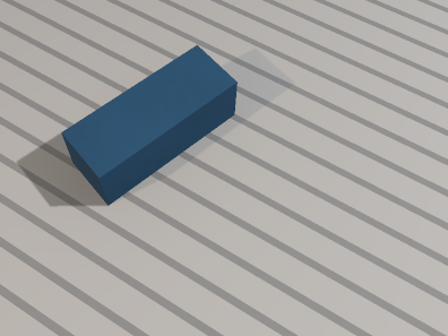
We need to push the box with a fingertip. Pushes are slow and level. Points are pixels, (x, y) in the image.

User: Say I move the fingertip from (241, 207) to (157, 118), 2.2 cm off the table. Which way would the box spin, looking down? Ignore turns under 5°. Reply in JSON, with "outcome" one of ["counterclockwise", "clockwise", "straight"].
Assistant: {"outcome": "straight"}
